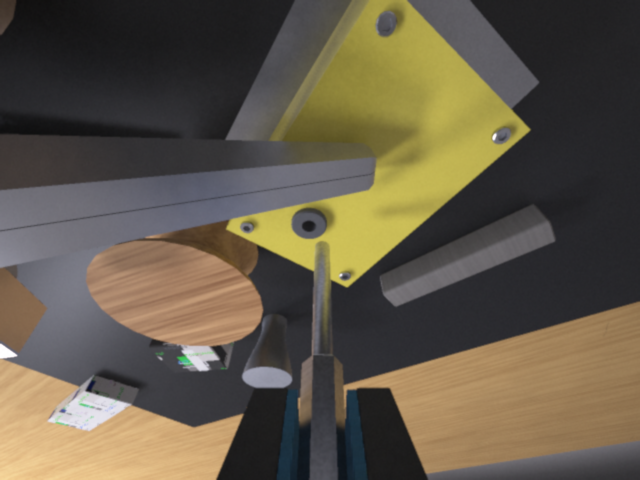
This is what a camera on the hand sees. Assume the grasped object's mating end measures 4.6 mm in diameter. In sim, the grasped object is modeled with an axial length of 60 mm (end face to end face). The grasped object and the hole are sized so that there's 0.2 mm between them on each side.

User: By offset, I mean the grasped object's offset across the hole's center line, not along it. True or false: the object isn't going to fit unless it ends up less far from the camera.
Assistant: False
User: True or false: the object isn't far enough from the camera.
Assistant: True
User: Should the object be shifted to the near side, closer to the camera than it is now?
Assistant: No
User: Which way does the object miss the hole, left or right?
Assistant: right
